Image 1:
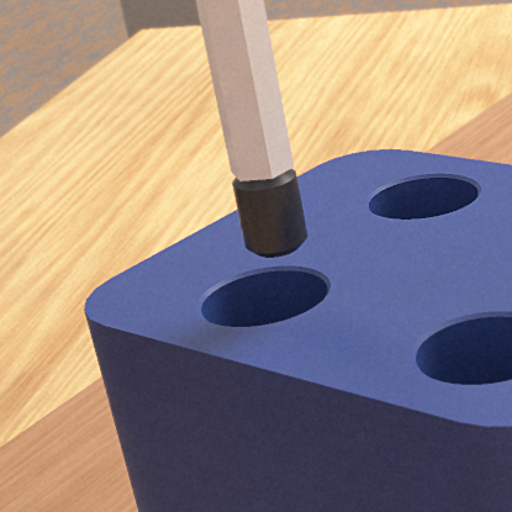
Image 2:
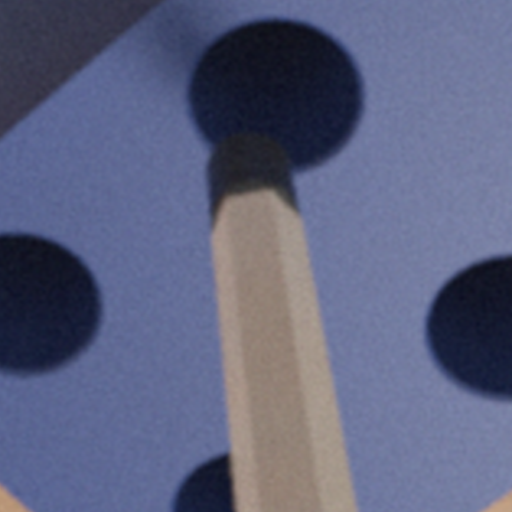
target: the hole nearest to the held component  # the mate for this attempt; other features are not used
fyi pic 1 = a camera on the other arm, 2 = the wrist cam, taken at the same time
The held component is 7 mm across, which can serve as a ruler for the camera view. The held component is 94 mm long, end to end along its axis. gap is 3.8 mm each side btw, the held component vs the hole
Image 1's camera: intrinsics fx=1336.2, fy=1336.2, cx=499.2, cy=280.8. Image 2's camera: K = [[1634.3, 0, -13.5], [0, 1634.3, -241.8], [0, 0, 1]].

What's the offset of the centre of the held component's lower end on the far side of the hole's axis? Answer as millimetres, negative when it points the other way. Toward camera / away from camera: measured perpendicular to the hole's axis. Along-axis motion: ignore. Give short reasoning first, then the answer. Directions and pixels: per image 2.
Image 2: leading end at [247, 164], hole at [274, 98]
Image 1: leading end at [277, 248], hole at [264, 295]
Let g be the gap along the axis, d the offset away from image 2's camera, and s the offset to the right in image 2
s ≈ -3.1 mm
In image 2 it looks 4.9 mm out along the axis: 0.48 g + 0.88 d + 0.02 s = 4.9
In image 1 it looks 4.8 mm out along the axis: 0.91 g + 0.06 d + 0.42 s = 4.8
Solving: g = 6.6 mm, d = 2.1 mm
Final answer: 2.1
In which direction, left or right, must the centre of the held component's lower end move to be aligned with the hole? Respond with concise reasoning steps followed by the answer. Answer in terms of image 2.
Leading end at [247, 164], hole at [274, 98]
Gap along the axis ≈ 6.6 mm
Pushed straight in, it lands at [242, 124]
Its miss has a component of 36.6 px left
Scale that way ≈ 11.74 px/mm
Offset = 36.6 / 11.74 = 3.1 mm
Final answer: Right
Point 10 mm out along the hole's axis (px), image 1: [247, 215]
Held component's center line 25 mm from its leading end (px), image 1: [235, 28]
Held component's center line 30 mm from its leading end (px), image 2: [281, 406]
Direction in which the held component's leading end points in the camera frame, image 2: [0.08, -0.29, 0.96]
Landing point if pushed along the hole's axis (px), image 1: [288, 300]
